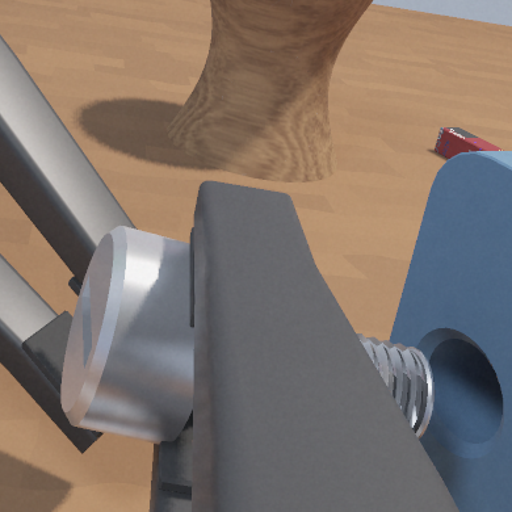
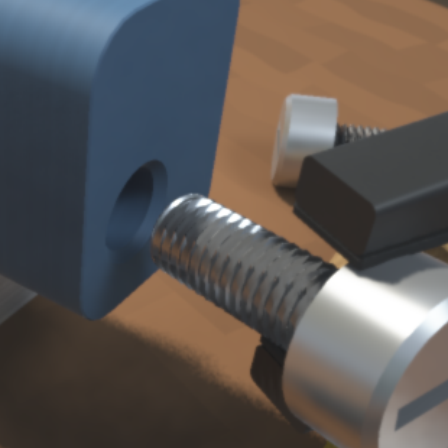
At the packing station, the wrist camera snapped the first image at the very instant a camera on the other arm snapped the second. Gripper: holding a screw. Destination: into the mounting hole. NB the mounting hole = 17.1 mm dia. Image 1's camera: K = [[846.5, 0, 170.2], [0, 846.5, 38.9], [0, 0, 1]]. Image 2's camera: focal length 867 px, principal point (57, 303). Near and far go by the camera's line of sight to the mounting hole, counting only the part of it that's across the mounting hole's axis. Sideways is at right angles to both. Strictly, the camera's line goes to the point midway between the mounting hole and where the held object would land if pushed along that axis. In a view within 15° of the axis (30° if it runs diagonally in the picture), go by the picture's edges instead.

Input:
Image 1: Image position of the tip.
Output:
(410, 396)
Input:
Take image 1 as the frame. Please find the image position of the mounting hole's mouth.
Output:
(454, 391)
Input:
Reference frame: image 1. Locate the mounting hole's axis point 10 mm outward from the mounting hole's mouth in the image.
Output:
(411, 399)
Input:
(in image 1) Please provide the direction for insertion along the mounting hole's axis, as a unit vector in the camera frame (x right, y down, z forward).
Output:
[0.88, 0.06, 0.46]
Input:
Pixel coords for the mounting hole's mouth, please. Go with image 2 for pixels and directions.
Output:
(137, 212)
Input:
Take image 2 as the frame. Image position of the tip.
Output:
(181, 232)
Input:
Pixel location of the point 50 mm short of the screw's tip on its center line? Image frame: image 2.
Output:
(405, 364)
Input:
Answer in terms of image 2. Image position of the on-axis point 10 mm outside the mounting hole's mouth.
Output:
(182, 232)
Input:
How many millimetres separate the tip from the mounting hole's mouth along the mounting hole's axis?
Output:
10 mm
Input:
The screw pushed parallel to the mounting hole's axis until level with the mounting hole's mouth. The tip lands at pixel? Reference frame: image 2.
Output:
(136, 212)
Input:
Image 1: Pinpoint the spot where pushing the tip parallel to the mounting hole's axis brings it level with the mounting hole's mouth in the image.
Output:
(453, 388)
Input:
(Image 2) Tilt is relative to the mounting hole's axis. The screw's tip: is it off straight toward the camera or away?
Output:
Away, by 21°.
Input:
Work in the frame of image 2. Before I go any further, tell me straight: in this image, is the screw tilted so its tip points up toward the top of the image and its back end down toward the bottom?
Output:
Yes
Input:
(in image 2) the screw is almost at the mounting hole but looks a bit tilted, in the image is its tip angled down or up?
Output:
its tip is angled up.
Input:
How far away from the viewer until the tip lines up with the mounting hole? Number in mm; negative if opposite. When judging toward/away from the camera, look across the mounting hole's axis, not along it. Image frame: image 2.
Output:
1
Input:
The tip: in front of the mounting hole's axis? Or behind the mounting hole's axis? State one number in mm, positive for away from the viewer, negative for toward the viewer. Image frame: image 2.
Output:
-1
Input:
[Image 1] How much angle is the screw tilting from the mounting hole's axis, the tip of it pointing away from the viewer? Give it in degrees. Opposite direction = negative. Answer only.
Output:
-9
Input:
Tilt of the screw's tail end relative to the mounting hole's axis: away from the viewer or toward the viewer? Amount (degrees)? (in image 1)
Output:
Away, 9°
